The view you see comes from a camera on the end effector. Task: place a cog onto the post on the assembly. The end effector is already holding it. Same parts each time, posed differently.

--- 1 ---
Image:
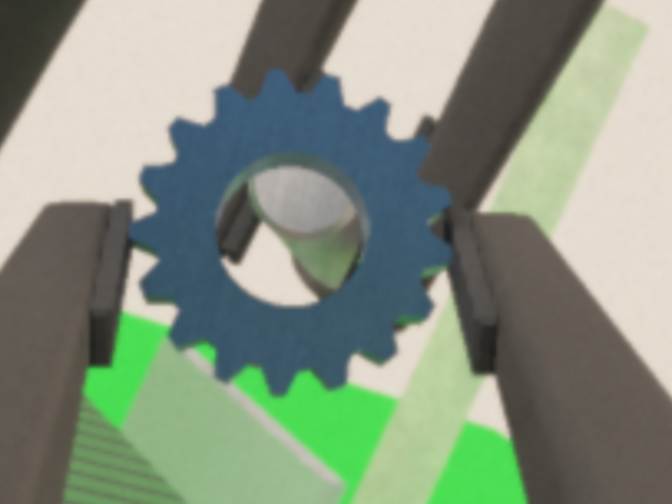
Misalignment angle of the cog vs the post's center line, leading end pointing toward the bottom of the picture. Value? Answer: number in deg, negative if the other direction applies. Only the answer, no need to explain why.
0
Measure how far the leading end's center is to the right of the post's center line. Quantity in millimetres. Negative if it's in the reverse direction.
0.5
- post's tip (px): (305, 181)
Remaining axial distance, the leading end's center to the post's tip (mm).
Hard to tell when looking along the axis: roughly 10 to 30 mm. A look from the side would help.

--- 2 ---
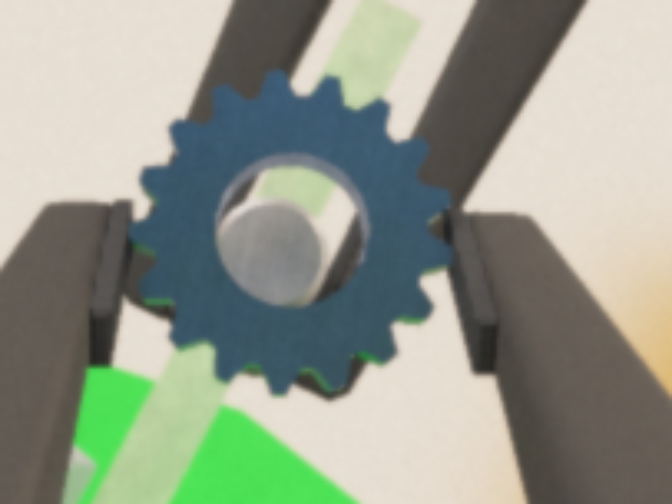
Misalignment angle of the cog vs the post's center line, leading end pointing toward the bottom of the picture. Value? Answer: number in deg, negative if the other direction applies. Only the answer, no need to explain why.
0
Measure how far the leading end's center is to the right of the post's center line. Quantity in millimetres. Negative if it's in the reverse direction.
1.4
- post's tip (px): (270, 254)
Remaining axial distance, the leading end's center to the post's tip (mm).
Hard to tell when looking along the axis: roughly 12 to 32 mm. A look from the side would help.

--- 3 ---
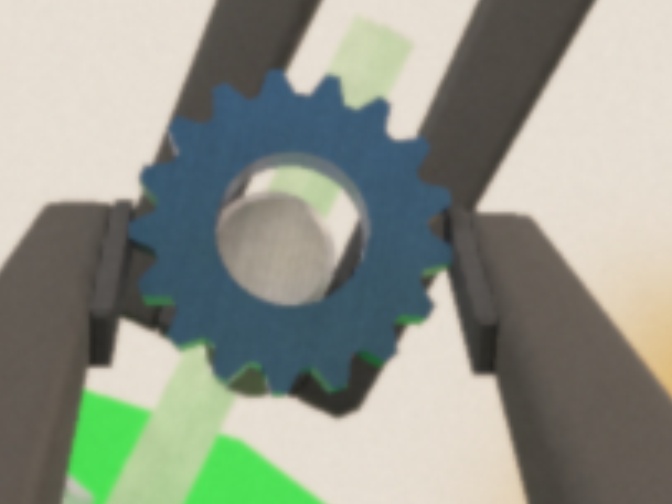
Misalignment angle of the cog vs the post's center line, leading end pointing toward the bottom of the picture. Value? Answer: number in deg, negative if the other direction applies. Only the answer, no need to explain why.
0
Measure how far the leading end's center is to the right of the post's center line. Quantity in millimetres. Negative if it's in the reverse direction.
1.8
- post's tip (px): (270, 254)
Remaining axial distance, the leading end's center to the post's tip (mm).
Hard to tell when looking along the axis: roughly 0 to 11 mm. A look from the side would help.

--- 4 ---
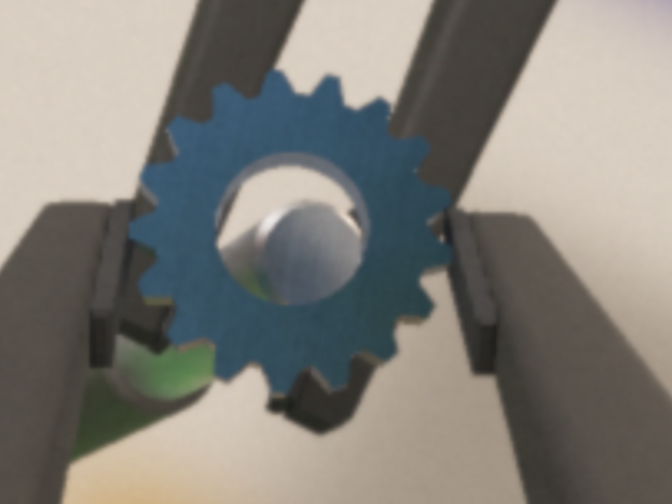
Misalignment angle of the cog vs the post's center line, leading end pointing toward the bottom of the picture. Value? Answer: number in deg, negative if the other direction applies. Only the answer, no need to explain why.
-6
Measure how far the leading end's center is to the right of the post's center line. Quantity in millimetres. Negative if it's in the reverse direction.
-5.3
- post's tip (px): (315, 259)
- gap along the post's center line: 6.9 mm

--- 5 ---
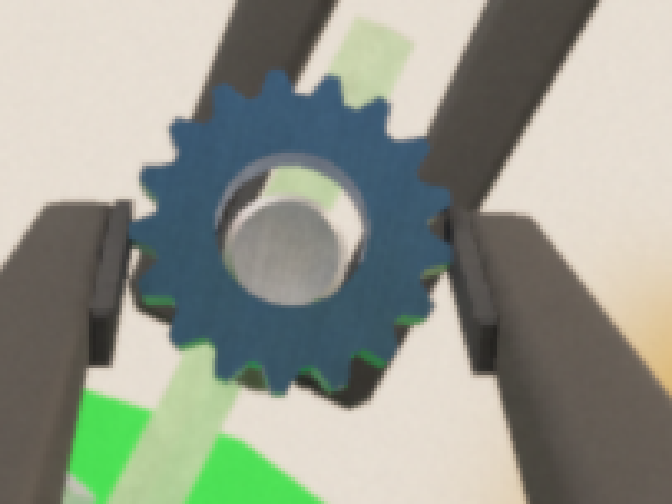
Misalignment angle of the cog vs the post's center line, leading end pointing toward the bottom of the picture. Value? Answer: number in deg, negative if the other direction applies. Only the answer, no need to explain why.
0
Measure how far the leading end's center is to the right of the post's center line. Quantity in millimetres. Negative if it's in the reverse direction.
0.0
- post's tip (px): (286, 253)
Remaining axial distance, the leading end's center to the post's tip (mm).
Hard to tell when looking along the axis: roughly 2 to 21 mm. A look from the side would help.
